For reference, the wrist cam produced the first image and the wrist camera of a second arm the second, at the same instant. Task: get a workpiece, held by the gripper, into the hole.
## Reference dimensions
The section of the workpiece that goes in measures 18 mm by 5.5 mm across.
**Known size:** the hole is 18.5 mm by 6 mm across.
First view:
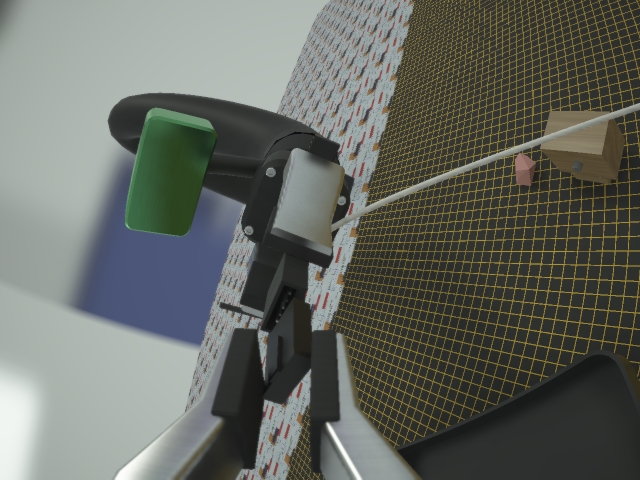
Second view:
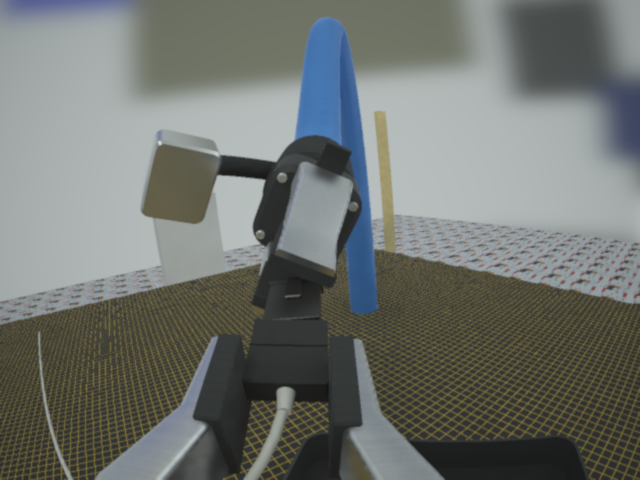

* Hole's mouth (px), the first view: (282, 310)
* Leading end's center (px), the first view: (288, 321)
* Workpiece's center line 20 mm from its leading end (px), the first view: (287, 369)
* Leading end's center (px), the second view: (292, 325)
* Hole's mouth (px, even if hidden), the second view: (291, 330)
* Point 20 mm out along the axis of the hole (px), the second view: (295, 292)
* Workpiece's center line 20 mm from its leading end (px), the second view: (295, 292)
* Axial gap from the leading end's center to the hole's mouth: 4.8 mm
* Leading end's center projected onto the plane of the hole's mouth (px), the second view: (291, 335)
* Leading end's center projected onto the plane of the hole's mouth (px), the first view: (289, 311)
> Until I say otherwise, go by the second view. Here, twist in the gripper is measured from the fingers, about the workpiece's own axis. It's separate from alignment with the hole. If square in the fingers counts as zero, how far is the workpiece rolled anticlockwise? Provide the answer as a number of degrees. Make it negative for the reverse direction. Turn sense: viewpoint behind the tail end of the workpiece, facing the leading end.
-29
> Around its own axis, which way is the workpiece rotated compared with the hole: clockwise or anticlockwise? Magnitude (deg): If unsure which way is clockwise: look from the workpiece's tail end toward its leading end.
Clockwise, 6°
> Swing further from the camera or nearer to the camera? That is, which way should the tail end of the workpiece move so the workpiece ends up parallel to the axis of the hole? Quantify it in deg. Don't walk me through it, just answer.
Nearer, 3°
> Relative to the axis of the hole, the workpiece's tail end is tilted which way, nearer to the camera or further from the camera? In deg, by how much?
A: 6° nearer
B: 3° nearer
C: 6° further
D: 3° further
D
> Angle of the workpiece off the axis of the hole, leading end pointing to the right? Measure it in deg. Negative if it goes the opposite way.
0
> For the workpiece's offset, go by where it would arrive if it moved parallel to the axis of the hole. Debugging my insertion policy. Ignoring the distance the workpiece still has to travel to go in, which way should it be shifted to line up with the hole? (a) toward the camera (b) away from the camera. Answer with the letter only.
a
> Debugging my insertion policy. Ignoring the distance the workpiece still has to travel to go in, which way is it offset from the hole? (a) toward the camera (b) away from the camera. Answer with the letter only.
b
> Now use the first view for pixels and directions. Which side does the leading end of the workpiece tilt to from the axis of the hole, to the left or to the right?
Left
